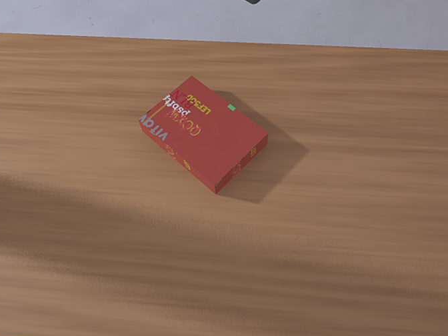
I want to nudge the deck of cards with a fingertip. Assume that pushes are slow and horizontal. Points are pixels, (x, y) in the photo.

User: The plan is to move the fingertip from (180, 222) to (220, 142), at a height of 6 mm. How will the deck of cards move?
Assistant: It slides, and turns counterclockwise by about 25° (seen from above).
